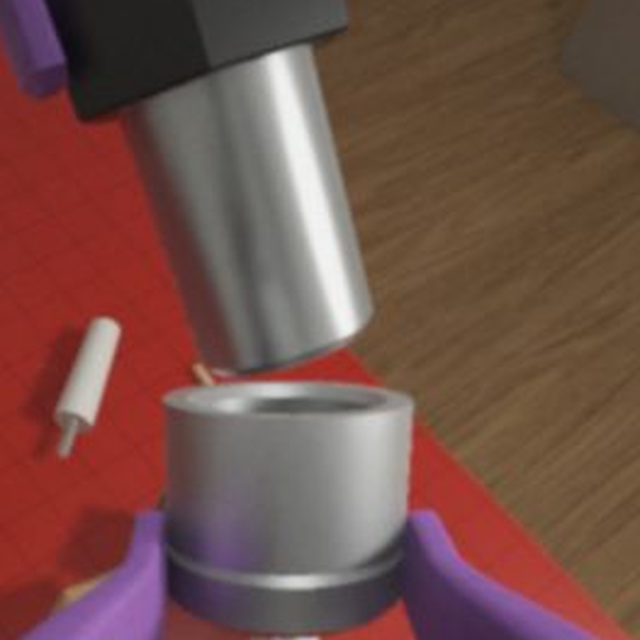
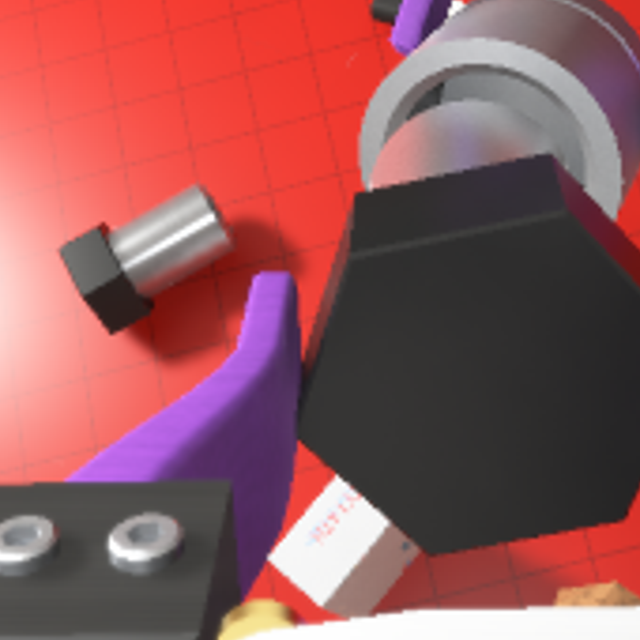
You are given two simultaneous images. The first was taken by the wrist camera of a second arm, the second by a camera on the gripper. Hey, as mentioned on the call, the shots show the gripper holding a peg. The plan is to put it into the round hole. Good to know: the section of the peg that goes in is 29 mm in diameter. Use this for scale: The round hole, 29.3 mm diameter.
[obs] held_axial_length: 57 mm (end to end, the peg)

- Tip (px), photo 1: (288, 346)
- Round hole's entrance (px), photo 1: (286, 397)
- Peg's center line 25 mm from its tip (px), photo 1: (243, 189)
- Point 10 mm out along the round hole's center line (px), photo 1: (287, 336)
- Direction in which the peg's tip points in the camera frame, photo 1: [0.30, 0.87, 0.40]
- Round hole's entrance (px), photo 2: (486, 171)
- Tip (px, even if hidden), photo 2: (469, 192)
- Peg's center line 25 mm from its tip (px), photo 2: (478, 265)
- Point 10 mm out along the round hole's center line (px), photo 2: (467, 197)
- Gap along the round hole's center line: 8 mm
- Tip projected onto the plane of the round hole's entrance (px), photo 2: (485, 171)
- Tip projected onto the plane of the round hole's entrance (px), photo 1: (287, 397)
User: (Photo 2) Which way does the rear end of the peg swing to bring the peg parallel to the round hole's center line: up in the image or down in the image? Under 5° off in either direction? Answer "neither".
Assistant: neither
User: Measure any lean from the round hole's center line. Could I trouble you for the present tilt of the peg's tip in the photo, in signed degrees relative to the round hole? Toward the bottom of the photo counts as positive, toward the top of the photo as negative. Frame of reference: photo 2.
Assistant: +2.9°
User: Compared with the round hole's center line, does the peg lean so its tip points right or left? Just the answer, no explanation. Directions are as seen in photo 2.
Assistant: Left
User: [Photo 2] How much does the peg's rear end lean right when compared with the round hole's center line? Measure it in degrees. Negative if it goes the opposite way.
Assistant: 19.3
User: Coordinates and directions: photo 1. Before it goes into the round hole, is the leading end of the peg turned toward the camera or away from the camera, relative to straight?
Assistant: away
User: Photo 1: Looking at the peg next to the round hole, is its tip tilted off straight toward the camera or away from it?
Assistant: Its tip is tilted off away from the camera.
